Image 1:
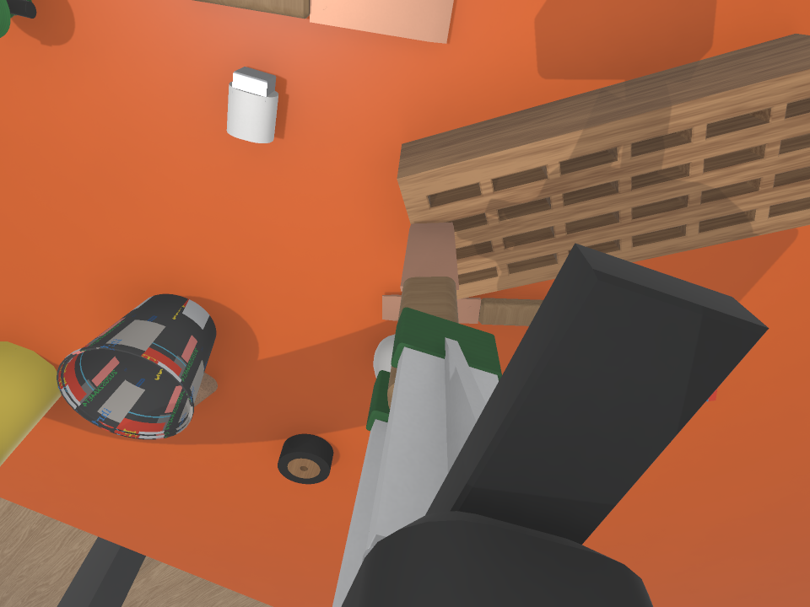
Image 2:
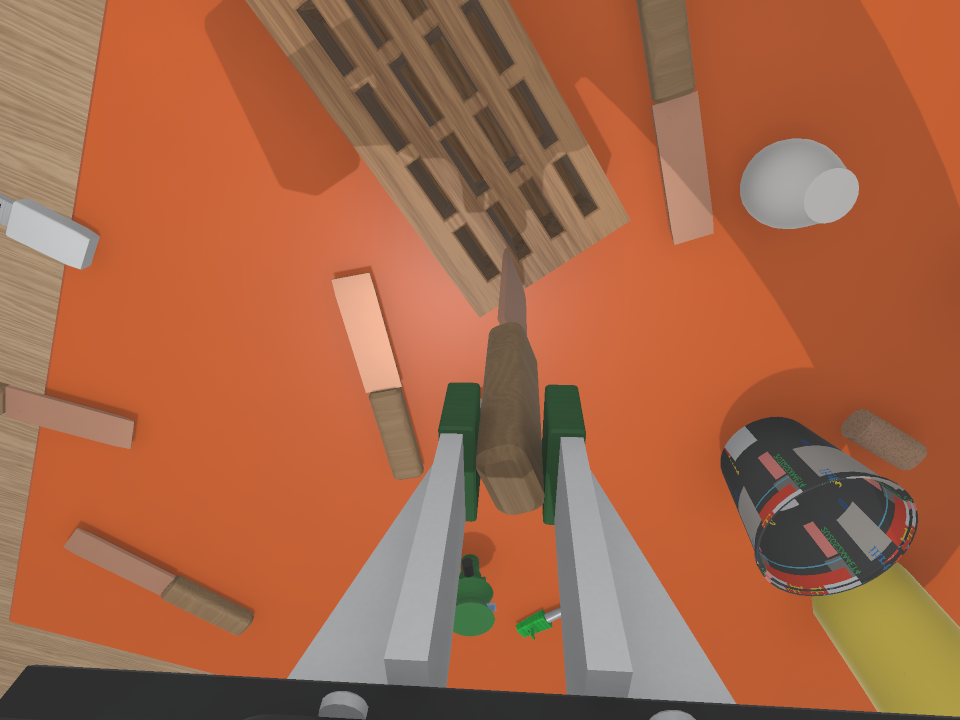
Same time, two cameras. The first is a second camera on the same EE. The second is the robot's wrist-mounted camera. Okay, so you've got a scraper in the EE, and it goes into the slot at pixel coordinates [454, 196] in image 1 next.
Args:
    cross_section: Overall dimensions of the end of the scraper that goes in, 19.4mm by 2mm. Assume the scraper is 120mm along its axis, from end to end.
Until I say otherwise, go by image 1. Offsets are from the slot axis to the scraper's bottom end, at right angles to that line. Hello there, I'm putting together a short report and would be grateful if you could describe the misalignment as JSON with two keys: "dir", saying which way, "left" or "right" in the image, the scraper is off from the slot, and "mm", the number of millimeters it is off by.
{"dir": "left", "mm": 11}

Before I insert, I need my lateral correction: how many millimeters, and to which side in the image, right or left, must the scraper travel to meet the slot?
11 mm, right

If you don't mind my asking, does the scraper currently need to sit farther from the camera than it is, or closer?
closer

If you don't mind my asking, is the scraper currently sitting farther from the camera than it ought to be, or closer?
farther

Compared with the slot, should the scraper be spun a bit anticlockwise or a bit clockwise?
anticlockwise

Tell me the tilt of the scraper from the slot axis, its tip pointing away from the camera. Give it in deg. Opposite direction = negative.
6

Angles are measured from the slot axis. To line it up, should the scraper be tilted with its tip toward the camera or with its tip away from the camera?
Tilt it 6° with its tip toward the camera.

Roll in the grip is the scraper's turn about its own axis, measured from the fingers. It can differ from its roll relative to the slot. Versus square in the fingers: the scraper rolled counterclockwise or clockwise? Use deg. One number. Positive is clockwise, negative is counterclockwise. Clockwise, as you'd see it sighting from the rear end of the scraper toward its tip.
-21
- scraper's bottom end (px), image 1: [431, 224]
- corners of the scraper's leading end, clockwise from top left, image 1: [411, 223], [452, 222], [452, 224], [411, 225]
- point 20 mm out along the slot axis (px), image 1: [457, 214]
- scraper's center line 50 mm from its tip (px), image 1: [430, 271]
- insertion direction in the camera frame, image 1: [0.03, -0.57, 0.82]
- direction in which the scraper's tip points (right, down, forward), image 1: [0.06, -0.48, 0.87]
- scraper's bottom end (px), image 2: [514, 270]
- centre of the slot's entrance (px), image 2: [477, 253]
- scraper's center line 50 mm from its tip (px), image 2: [513, 327]
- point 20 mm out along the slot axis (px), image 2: [478, 268]
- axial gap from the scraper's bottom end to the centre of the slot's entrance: 4 mm
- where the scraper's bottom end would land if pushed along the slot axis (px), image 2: [513, 267]
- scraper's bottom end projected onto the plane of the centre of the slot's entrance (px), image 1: [431, 220]
